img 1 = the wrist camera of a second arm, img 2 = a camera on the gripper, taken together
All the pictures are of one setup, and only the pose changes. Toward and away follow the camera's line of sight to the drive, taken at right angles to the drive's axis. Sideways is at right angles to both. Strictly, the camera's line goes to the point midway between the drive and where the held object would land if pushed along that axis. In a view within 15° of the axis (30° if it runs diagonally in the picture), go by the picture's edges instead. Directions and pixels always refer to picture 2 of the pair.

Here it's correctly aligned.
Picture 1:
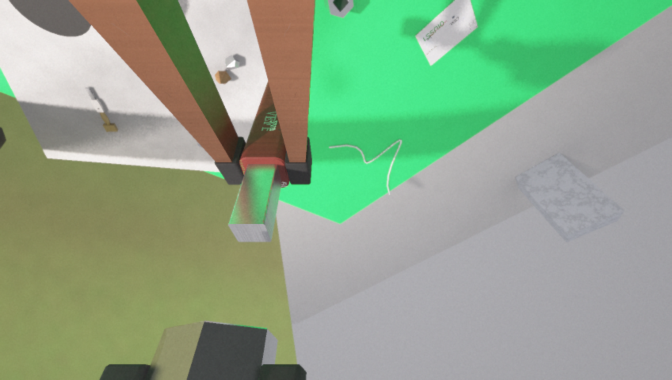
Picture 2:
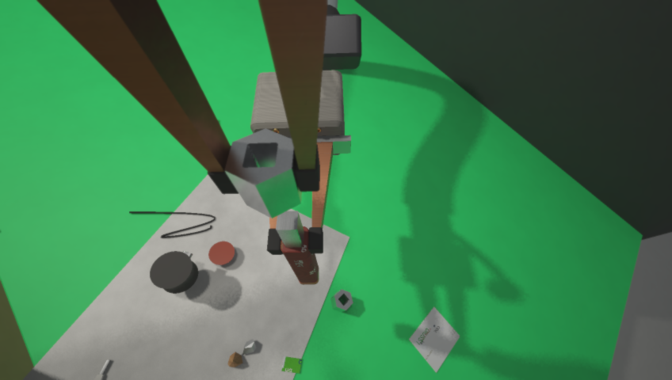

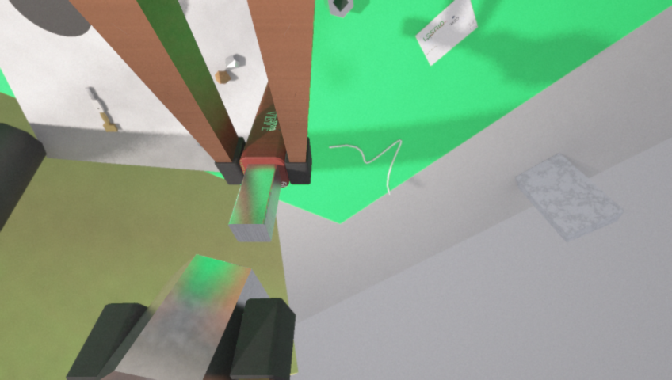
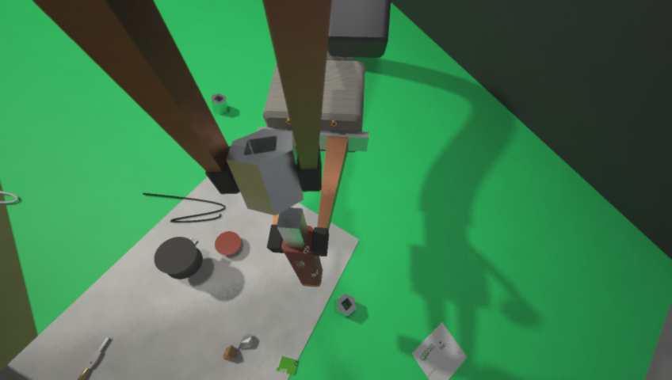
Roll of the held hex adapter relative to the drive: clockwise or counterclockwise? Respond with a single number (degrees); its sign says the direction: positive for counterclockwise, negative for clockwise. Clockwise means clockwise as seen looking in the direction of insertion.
14
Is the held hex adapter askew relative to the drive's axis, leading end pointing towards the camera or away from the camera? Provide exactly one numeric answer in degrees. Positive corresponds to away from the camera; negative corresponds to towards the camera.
-16
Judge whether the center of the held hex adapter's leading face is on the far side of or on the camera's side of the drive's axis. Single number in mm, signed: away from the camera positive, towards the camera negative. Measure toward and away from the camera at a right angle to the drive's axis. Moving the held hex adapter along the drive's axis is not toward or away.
4
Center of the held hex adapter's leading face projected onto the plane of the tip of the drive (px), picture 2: (284, 213)
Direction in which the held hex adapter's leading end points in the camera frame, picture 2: [0.08, 0.76, 0.65]
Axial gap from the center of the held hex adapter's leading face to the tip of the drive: 20 mm

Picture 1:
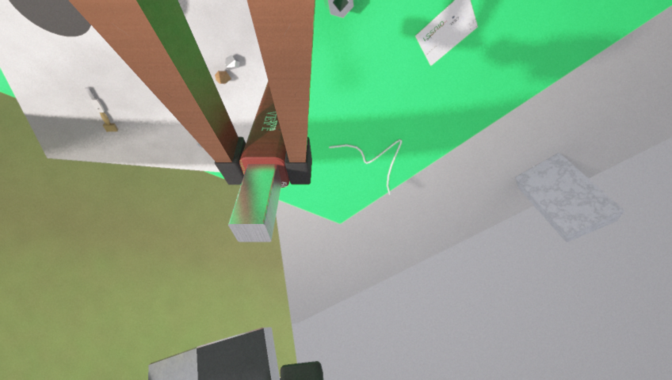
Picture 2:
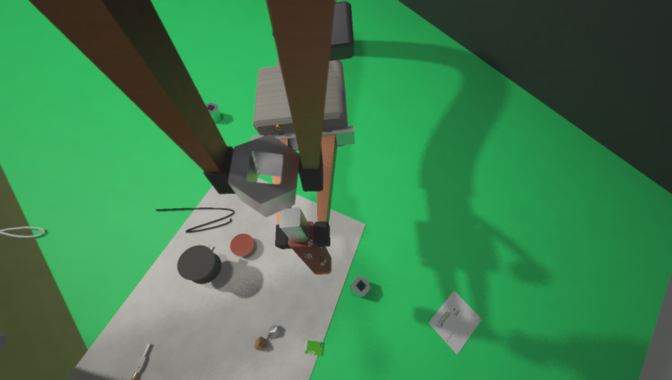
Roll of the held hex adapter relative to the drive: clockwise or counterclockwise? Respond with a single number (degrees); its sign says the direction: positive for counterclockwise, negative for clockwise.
-3
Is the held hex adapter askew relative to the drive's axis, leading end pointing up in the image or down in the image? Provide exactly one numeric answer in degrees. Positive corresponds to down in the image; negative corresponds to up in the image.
-12
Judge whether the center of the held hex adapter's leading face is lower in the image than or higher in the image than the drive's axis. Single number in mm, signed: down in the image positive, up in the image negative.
-1
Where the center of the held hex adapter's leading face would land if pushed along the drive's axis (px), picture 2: (288, 215)
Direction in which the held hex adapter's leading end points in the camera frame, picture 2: [-0.18, 0.29, 0.94]
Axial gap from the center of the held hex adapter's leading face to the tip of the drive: 34 mm

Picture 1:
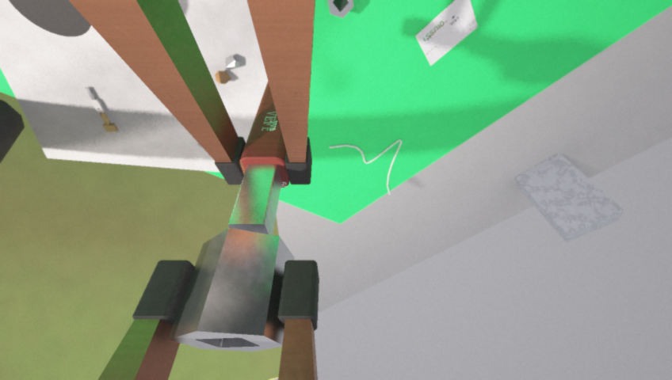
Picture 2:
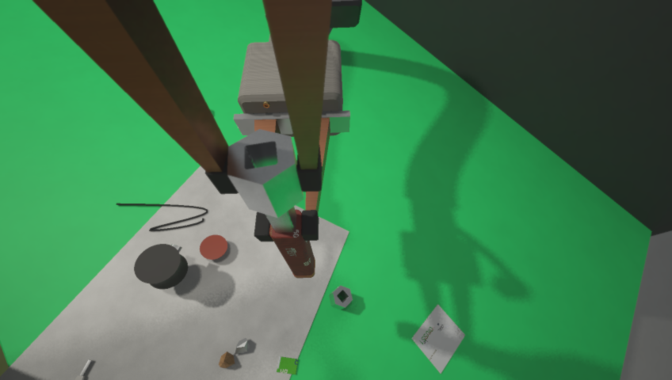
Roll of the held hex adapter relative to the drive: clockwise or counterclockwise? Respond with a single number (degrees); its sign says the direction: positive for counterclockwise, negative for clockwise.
10
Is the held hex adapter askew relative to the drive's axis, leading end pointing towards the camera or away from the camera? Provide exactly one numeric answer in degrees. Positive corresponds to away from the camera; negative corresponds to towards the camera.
0
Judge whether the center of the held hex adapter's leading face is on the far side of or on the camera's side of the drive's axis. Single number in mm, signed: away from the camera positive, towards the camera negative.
-1
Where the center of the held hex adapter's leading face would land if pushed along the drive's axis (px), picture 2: (278, 198)
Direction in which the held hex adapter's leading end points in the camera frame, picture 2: [0.02, 0.55, 0.84]
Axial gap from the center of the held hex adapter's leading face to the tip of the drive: 7 mm
